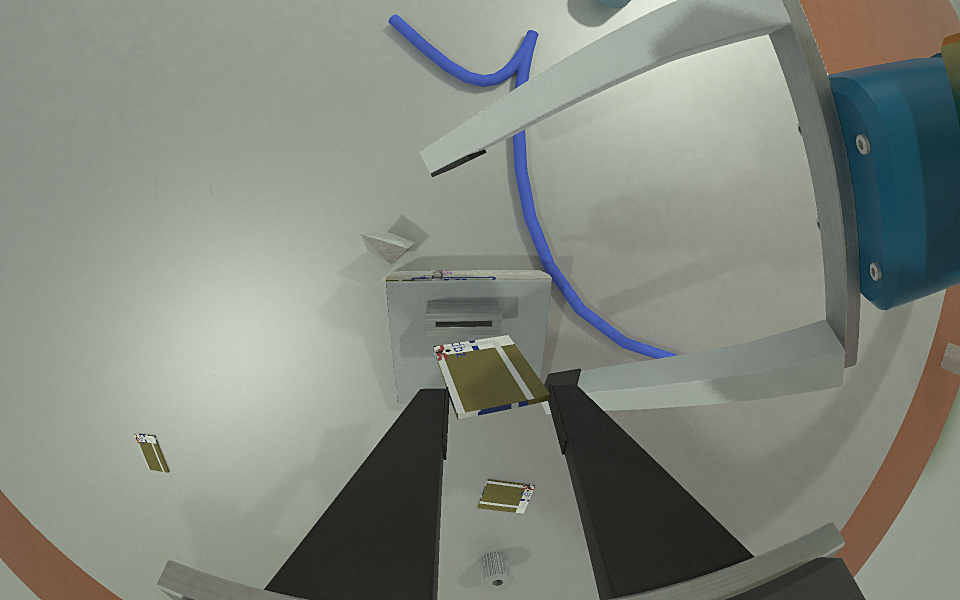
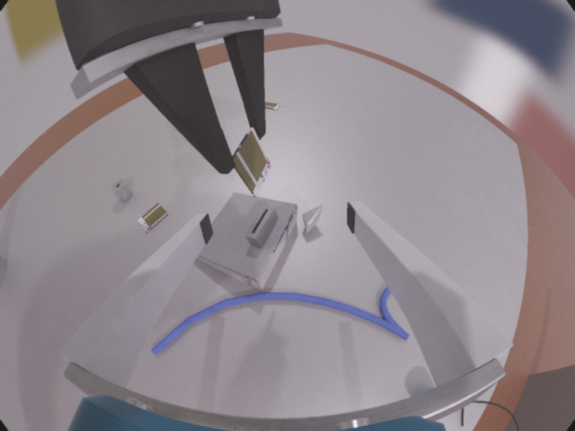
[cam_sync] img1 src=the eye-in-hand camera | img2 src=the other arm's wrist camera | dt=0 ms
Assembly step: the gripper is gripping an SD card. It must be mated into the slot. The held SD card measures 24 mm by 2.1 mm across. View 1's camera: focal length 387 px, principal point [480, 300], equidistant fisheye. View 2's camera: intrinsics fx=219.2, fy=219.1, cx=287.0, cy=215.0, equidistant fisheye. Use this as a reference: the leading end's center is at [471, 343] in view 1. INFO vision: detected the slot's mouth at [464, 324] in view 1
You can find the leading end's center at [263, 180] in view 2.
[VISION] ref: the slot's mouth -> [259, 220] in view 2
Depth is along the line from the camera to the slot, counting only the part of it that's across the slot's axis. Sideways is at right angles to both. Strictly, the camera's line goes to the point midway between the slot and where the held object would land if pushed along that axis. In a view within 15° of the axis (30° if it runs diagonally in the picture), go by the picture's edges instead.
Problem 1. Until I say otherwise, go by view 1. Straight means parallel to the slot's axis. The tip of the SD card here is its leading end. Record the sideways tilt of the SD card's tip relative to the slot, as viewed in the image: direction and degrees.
Left, 11°

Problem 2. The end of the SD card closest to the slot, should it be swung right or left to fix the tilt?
It should be swung right.

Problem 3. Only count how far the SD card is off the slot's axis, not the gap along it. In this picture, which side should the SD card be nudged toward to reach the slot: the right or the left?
It should be nudged toward the left.

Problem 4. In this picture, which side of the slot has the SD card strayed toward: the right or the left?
It has strayed toward the right.

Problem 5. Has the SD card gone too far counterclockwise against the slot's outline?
Yes

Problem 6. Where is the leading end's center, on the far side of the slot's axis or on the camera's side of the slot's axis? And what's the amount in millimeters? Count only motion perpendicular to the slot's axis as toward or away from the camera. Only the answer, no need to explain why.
camera's side, 17 mm

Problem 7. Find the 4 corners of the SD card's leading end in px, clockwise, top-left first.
[433, 346], [508, 334], [507, 340], [433, 351]

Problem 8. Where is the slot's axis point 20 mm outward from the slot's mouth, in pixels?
[466, 348]

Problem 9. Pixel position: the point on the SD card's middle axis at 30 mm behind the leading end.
[502, 402]

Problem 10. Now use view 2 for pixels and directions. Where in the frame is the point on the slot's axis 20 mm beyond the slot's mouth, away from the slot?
[252, 203]

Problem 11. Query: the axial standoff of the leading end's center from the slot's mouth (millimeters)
45 mm

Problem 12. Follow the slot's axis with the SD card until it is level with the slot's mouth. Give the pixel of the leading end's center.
[279, 225]

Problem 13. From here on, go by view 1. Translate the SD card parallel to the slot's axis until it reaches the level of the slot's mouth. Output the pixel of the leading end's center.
[464, 287]

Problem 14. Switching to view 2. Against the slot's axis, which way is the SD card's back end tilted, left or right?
left

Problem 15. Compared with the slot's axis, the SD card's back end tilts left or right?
left
